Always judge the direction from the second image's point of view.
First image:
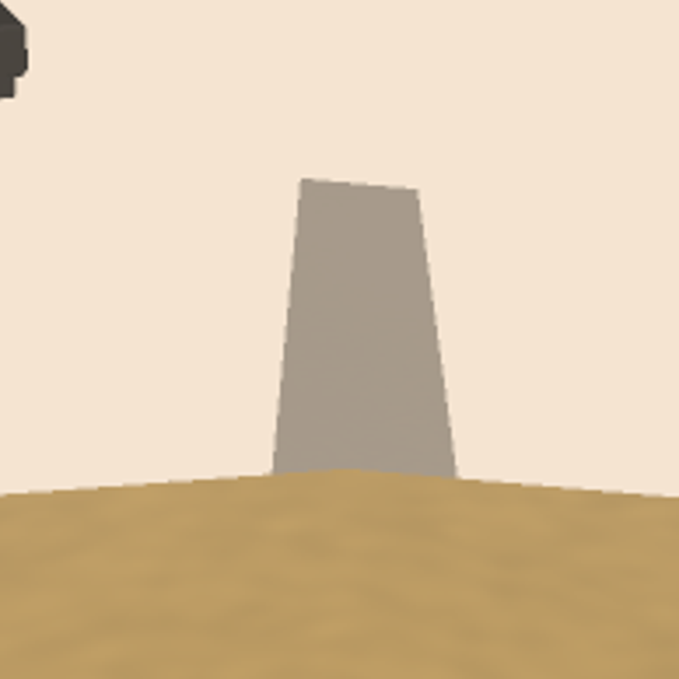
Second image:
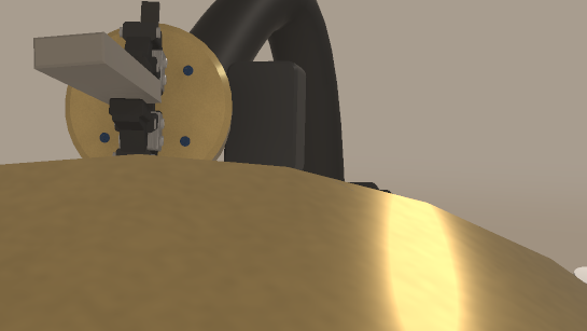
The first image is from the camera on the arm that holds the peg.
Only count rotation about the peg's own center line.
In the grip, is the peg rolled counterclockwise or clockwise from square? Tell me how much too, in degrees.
Counterclockwise, 5 deg
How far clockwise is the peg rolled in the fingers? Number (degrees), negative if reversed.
-5
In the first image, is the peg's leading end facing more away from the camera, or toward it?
Away
